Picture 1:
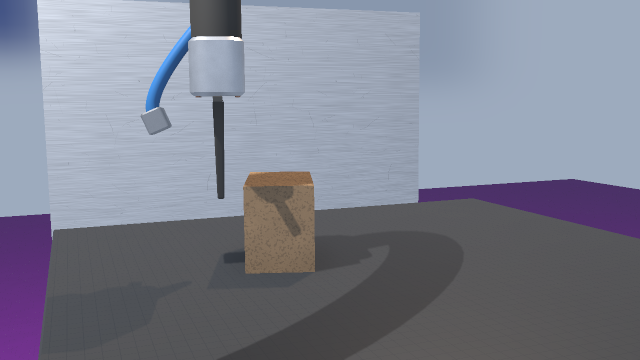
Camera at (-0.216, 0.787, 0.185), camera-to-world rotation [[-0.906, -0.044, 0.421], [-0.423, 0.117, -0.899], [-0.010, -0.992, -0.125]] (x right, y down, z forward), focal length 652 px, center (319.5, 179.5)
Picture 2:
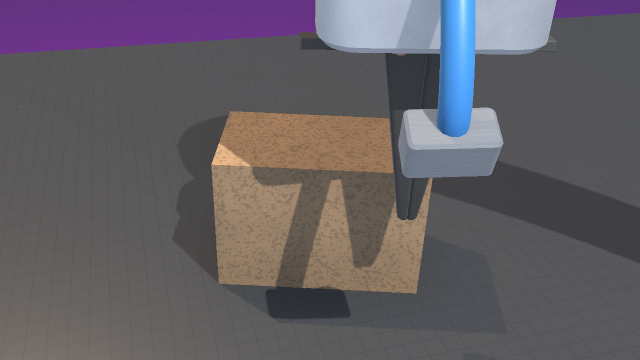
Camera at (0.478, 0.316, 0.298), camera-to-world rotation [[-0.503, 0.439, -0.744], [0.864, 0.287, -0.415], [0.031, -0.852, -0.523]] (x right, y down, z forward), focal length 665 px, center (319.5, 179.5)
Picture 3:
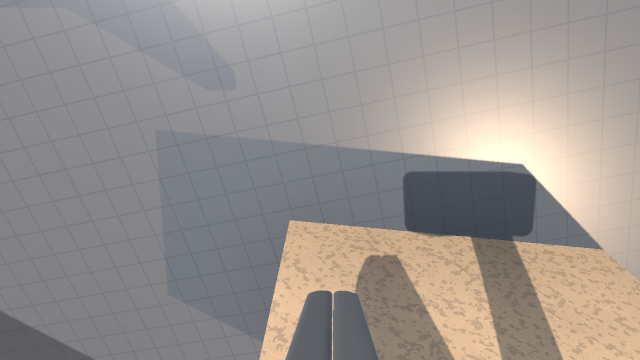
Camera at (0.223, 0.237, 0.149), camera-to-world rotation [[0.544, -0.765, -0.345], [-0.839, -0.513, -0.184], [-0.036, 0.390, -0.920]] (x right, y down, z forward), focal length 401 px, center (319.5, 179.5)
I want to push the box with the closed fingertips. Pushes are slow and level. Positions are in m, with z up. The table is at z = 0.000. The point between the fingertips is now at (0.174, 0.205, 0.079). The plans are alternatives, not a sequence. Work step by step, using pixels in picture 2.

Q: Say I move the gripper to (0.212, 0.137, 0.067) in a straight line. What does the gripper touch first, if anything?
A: Path of the gripper's tip: (406, 217) to (272, 229)
Height above the table: 0.079 m to 0.067 m
Nothing is in the way.
Answer: Nothing

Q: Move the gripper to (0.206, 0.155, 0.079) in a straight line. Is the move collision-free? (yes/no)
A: Path of the gripper's tip: (406, 217) to (303, 216)
Height above the table: 0.079 m to 0.079 m
Nothing is in the way.
Answer: yes

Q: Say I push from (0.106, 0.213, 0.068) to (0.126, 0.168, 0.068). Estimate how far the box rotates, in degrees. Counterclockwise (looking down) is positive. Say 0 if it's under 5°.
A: Center of mass: (321, 200)
Path: (457, 185) to (383, 179)
The line of the push goes through the center of mass.
That leaves almost no lever to turn it.
Answer: 0

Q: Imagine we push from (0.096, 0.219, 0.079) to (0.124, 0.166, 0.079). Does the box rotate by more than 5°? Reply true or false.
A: Center of mass: (321, 200)
Path: (472, 167) to (383, 163)
The line of the push goes through the center of mass.
That leaves almost no lever to turn it.
Answer: false

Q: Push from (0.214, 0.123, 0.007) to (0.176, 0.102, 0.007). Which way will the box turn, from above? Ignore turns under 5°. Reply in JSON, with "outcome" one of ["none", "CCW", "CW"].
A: Center of mass: (321, 200)
Path: (253, 299) to (260, 257)
Looking along the push, its line passes 0.041 m left of the center of mass.
Pushing on the left turns it clockwise.
Answer: {"outcome": "CW"}
